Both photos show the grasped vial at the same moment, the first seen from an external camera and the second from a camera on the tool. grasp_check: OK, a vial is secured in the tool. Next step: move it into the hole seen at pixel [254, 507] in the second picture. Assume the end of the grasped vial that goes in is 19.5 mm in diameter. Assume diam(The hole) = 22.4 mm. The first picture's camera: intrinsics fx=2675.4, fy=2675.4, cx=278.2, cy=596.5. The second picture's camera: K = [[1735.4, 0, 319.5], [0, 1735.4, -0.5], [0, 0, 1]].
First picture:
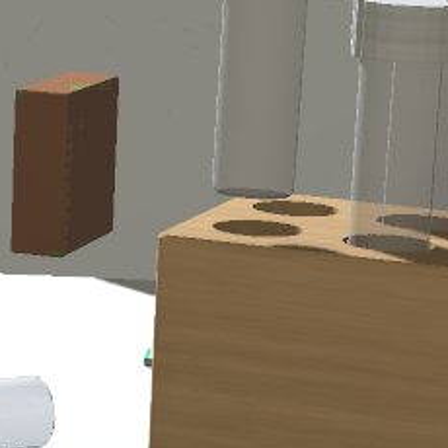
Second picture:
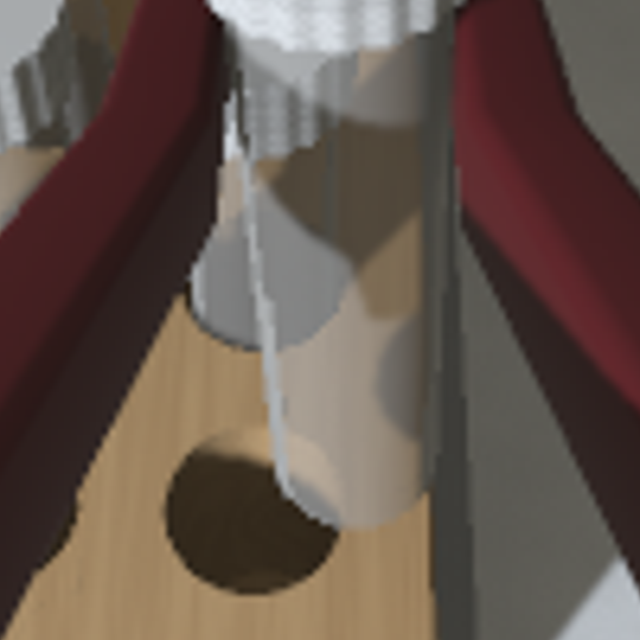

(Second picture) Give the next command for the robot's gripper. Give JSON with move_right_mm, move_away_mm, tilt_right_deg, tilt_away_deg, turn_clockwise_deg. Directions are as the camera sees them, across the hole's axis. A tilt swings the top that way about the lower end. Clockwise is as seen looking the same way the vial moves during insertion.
{"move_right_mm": -12.4, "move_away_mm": -1.4, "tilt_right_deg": 2, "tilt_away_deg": 0, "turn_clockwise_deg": 0}
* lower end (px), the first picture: [252, 193]
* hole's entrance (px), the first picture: [258, 228]
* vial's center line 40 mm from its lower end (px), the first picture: [264, 22]
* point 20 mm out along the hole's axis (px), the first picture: [262, 146]
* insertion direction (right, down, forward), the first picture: [-0.06, 0.95, 0.31]
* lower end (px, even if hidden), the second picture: [355, 455]
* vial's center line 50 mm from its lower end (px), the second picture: [346, 218]
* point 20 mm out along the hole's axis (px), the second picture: [249, 430]
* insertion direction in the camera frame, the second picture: [0.00, 0.66, 0.75]
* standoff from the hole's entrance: 10 mm
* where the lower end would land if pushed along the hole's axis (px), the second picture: [353, 494]
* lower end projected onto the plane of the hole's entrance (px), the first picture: [250, 237]

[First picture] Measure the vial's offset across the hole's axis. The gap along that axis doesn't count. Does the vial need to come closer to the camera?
No.

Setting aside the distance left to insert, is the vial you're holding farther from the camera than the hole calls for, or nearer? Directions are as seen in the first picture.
Nearer
